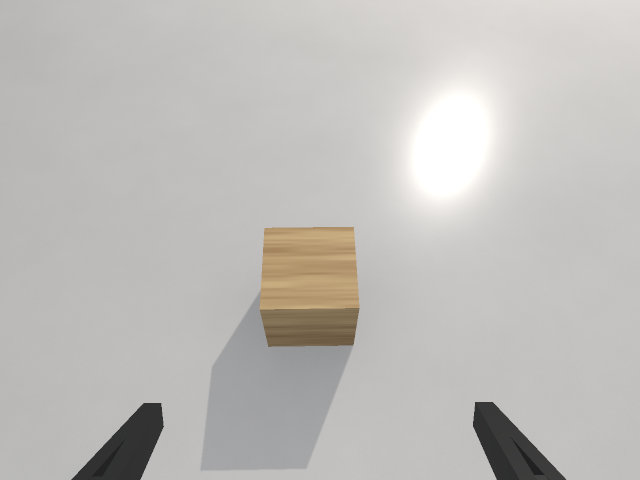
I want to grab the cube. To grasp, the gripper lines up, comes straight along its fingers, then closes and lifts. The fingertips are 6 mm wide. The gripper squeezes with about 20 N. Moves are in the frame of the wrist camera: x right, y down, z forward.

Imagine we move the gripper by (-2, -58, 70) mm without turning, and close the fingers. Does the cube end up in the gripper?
No

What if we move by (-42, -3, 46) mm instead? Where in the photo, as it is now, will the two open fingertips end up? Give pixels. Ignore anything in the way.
(78, 354) and (295, 353)
